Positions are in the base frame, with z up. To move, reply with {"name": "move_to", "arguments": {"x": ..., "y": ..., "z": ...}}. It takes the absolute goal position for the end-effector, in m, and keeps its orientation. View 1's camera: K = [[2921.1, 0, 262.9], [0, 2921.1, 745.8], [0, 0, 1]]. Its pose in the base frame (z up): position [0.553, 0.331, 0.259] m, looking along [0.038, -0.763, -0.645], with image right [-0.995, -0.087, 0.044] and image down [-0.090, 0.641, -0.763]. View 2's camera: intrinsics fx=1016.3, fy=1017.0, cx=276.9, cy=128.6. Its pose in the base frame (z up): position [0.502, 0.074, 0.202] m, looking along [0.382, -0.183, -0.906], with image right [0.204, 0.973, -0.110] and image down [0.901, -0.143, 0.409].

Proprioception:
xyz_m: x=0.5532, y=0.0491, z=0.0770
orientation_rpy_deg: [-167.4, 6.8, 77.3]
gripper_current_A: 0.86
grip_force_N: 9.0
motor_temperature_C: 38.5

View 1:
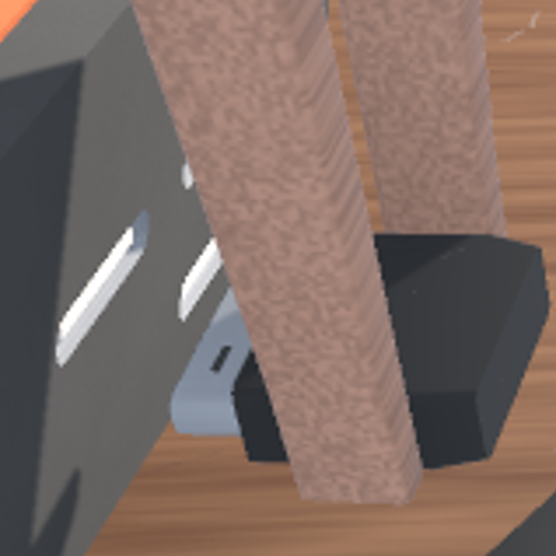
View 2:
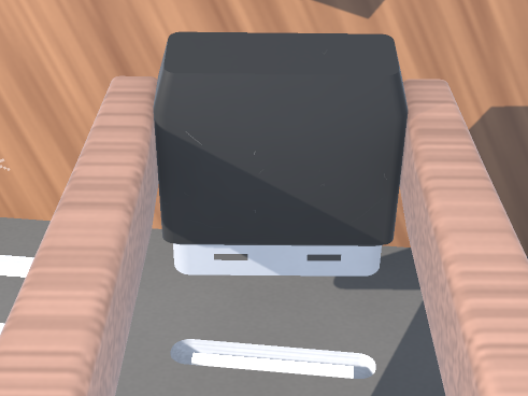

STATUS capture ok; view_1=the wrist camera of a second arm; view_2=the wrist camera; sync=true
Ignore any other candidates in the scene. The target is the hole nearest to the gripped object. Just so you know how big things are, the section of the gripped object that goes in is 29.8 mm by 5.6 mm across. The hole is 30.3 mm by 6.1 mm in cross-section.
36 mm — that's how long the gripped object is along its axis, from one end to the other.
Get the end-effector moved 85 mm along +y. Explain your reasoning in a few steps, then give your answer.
Now at x=0.5532, y=0.0491, z=0.0770
Move by x=0.0000, y=0.0850, z=0.0000
x: 0.5532 + 0.0000 = 0.5532
y: 0.0491 + 0.0850 = 0.1341
z: 0.0770 + 0.0000 = 0.0770
So: {"name": "move_to", "arguments": {"x": 0.5532, "y": 0.1341, "z": 0.0770}}
